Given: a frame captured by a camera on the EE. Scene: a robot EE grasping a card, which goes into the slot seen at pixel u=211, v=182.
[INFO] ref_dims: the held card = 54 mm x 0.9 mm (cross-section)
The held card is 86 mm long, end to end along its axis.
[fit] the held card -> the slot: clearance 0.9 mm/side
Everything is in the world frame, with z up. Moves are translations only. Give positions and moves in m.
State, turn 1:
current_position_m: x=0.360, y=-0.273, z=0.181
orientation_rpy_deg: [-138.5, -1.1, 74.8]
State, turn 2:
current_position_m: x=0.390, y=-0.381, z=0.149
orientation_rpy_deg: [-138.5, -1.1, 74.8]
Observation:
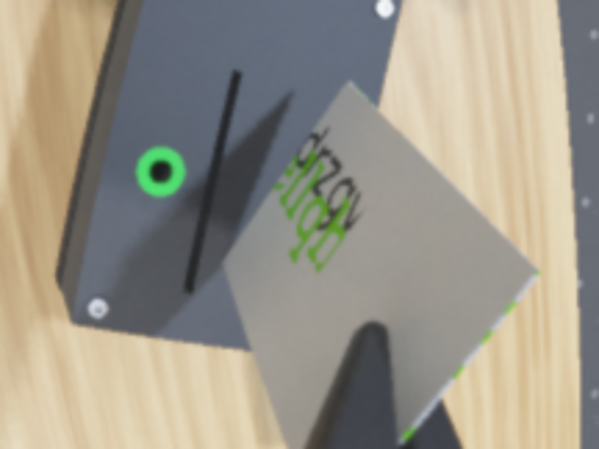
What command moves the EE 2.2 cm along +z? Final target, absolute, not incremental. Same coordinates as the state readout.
x=0.390, y=-0.381, z=0.171
